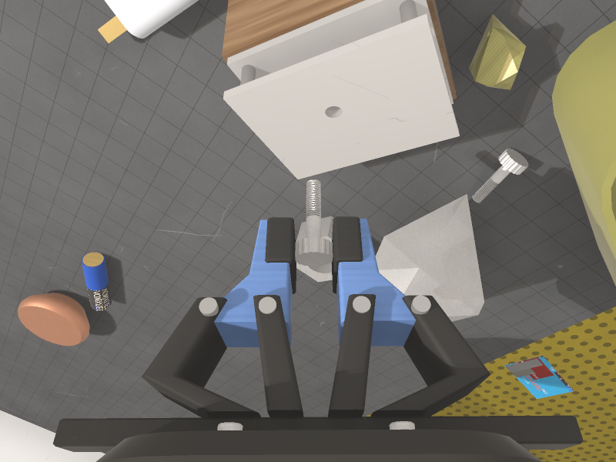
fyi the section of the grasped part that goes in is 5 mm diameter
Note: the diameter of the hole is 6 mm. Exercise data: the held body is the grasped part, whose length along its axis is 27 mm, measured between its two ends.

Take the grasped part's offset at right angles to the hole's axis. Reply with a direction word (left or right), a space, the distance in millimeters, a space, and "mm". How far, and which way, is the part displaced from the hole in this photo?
left 7.3 mm

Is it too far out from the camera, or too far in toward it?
Too far out from the camera, 4.6 mm.
